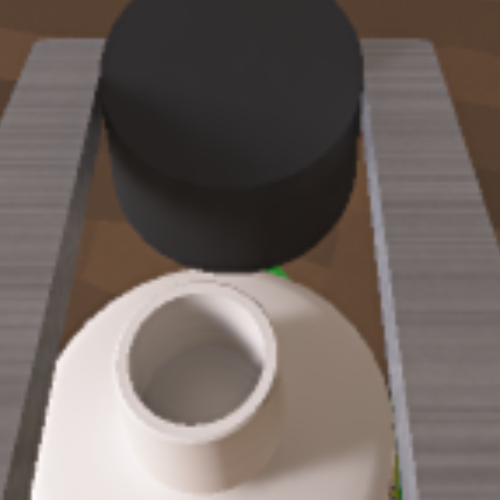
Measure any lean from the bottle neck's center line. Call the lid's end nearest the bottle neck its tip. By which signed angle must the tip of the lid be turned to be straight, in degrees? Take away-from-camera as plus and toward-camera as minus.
-4.9°
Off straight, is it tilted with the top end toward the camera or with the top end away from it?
Top toward
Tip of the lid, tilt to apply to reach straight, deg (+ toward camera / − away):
4.9°
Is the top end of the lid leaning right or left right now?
Right
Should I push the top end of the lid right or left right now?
Left
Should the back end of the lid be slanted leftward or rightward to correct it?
It should be slanted leftward.
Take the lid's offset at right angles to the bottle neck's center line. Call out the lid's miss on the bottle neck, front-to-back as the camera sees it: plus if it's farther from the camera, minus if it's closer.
+5 mm
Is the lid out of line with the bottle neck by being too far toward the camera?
No
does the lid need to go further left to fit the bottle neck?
yes
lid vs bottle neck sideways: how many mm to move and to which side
7 mm, left
